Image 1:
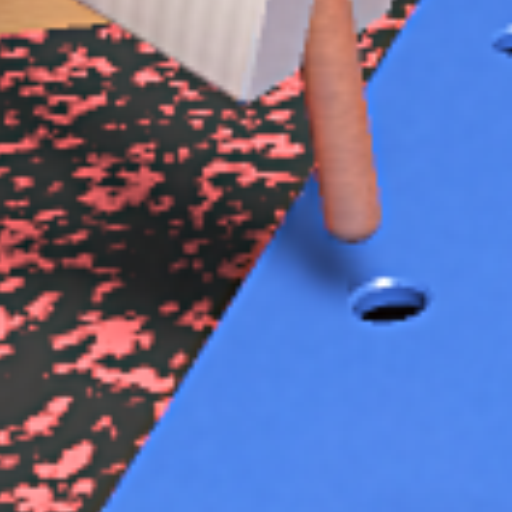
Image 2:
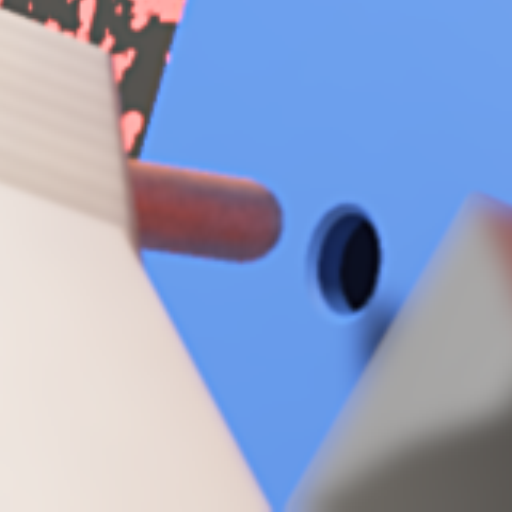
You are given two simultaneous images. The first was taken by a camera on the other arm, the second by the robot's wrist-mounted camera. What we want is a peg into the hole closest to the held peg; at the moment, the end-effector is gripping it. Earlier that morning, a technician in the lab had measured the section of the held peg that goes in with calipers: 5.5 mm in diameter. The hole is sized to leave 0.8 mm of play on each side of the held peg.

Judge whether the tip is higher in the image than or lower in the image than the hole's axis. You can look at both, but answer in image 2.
higher
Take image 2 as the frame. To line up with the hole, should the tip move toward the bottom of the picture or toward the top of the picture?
down
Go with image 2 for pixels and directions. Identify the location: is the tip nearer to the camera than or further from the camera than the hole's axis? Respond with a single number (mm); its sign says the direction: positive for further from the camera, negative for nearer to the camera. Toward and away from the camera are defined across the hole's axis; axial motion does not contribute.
-2
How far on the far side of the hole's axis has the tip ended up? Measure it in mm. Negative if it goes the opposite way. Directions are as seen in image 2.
-2
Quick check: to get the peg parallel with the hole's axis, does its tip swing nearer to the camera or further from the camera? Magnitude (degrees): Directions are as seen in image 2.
nearer, 1°
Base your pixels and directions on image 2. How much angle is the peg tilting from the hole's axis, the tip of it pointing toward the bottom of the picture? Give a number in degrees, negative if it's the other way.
-1
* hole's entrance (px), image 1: (389, 299)
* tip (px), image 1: (356, 239)
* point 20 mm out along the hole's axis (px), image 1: (368, 122)
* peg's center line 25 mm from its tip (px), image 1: (320, 4)
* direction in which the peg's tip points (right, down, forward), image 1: [0.05, 0.87, 0.48]
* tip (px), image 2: (273, 225)
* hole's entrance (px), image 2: (342, 263)
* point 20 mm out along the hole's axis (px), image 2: (105, 224)
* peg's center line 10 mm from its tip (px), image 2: (153, 207)
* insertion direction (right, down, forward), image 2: [0.82, 0.25, 0.52]
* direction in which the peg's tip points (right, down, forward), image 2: [0.80, 0.24, 0.54]
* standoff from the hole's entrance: 8 mm
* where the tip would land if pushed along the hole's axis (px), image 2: (366, 241)
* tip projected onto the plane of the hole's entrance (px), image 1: (365, 310)
